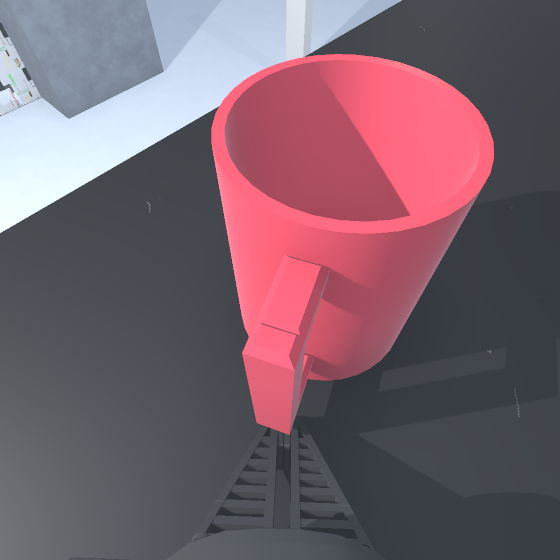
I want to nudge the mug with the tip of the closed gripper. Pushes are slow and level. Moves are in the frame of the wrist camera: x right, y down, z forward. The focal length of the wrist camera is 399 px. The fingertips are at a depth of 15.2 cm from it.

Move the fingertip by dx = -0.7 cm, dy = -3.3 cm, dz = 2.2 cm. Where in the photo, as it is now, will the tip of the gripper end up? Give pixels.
(268, 332)

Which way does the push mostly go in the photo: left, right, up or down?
up

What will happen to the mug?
It slides, and turns clockwise by about 15° (seen from above).
